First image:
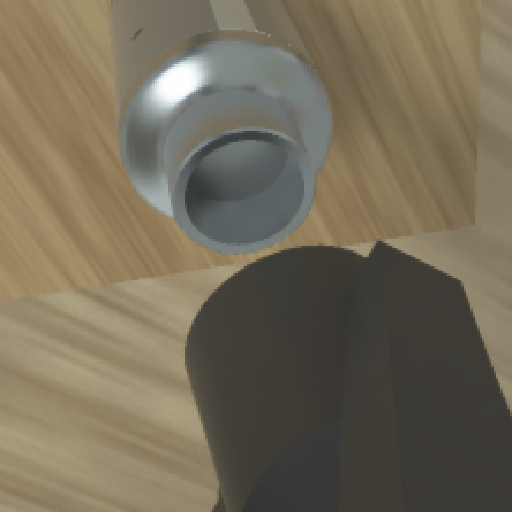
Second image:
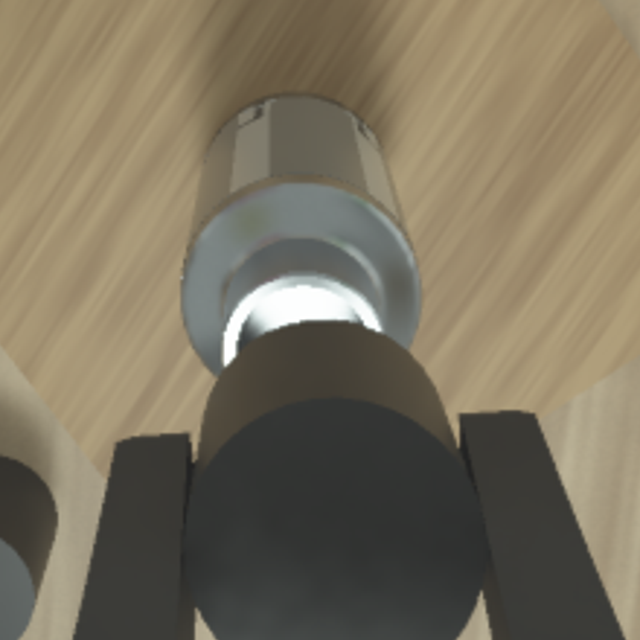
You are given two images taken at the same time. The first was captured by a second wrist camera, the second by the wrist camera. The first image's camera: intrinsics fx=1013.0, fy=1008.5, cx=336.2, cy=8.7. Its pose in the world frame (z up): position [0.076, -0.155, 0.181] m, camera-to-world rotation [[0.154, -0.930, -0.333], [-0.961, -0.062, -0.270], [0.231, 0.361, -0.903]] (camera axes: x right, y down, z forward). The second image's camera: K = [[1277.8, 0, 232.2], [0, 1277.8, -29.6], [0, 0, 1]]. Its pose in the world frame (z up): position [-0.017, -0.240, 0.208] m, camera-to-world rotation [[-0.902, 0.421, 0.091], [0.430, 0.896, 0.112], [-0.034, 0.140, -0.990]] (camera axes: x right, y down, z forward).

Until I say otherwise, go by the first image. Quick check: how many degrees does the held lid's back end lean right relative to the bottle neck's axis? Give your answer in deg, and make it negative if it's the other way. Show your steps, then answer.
Leading end at [291, 332]
10 mm back along its center line: [320, 400]
If it were straight, that would be at [310, 397]
The difference has a component of 9.1 px right
At about 10.05 px/mm, that's 9.1 / 10.05 = 0.9 mm
Its back end leans asin(0.9 / 10) = 5° that way, so its leading end points left
Final answer: 5
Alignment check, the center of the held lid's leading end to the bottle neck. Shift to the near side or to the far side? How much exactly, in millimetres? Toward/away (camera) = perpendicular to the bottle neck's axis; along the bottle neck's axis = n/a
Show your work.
The first image: leading end at [291, 332], bottle neck at [245, 193]
The second image: leading end at [324, 440], bottle neck at [303, 352]
Let g be the gap along the axis, d the offset away from the first image's camera, and s the offset to the right in the first image
s ≈ 0.7 mm
In the first image it looks 15.8 mm out along the axis: 0.54 g + 0.84 d = 15.8
In the second image it looks 8.2 mm out along the axis: 0.42 g - 0.62 d - 0.66 s = 8.2
Solving: g = 24.8 mm, d = 2.8 mm
Final answer: Near side, 2.8 mm
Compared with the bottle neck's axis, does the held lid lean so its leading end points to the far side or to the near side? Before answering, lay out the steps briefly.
If it were straight, the held lid would be seen about 41° from end-on
It's seen about 46° from end-on
Its back end leans 46 - 41 = 5° to the far side, so its leading end points to the near side
Final answer: Near side
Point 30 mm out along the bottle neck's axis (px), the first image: [288, 346]
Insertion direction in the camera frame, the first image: [-0.23, -0.36, 0.90]
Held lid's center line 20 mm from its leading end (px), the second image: [333, 534]
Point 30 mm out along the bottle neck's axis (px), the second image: [310, 493]
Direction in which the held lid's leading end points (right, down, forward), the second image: [0.03, -0.01, 1.00]
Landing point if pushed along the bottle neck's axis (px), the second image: [316, 331]
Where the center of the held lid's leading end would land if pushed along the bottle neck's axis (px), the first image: [255, 209]
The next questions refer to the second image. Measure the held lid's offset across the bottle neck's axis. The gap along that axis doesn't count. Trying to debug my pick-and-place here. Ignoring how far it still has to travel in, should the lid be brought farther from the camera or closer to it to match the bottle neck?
Farther
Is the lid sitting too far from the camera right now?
No
